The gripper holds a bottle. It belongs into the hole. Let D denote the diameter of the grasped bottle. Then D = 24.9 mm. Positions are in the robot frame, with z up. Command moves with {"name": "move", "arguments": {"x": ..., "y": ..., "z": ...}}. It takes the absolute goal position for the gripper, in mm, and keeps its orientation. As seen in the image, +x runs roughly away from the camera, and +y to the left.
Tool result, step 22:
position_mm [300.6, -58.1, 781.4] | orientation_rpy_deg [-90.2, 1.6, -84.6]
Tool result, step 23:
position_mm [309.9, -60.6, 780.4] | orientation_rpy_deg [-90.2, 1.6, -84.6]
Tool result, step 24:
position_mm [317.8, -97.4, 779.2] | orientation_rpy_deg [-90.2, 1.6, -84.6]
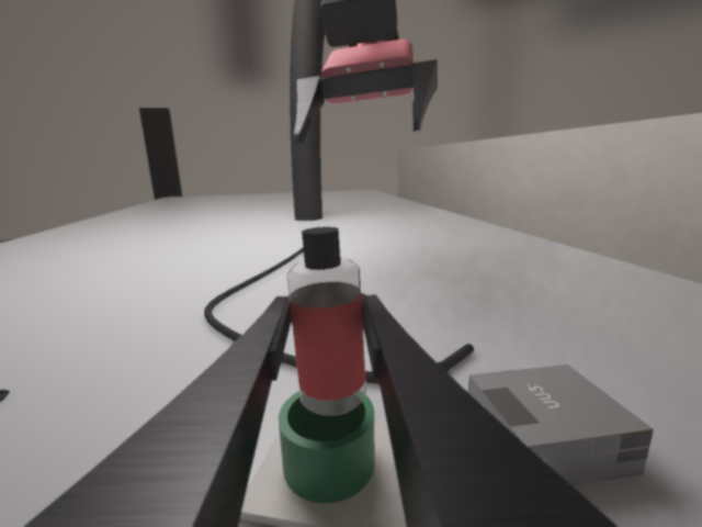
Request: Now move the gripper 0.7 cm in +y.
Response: {"name": "move", "arguments": {"x": 317.8, "y": -90.4, "z": 779.2}}

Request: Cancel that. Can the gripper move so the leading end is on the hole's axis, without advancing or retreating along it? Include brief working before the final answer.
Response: Now at [317.8, -97.4, 779.2]
Move by [3.9, 3.5, 0.0]
x: 317.8 + 3.9 = 321.7
y: -97.4 + 3.5 = -93.9
z: 779.2 + 0.0 = 779.2
Final answer: {"name": "move", "arguments": {"x": 321.7, "y": -93.9, "z": 779.2}}

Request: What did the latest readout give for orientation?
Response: [-90.2, 1.6, -84.6]
